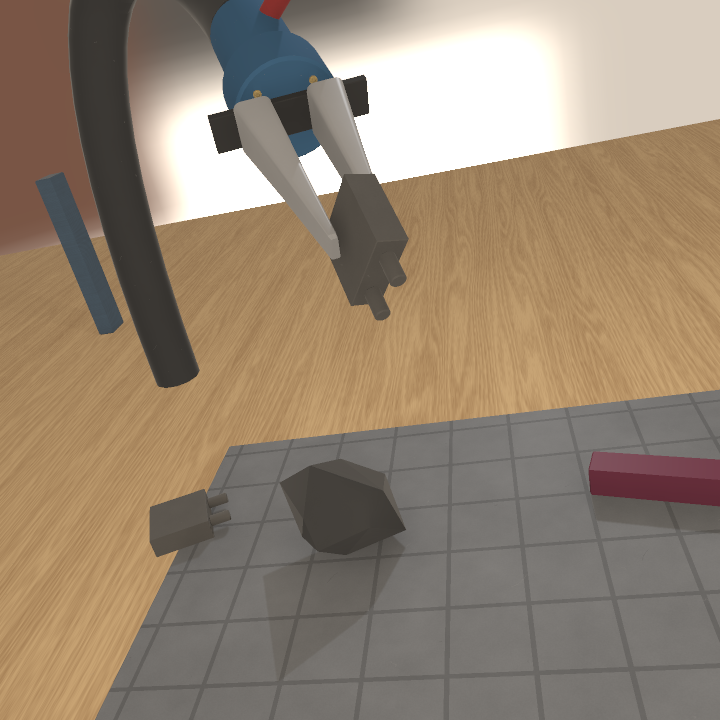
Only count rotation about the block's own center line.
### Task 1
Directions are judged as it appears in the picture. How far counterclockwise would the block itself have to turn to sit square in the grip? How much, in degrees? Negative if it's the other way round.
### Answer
19

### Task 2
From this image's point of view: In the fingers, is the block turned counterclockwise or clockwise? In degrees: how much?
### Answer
19 deg clockwise

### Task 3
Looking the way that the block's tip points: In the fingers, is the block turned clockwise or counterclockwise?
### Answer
counterclockwise

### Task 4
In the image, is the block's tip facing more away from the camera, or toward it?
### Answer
toward
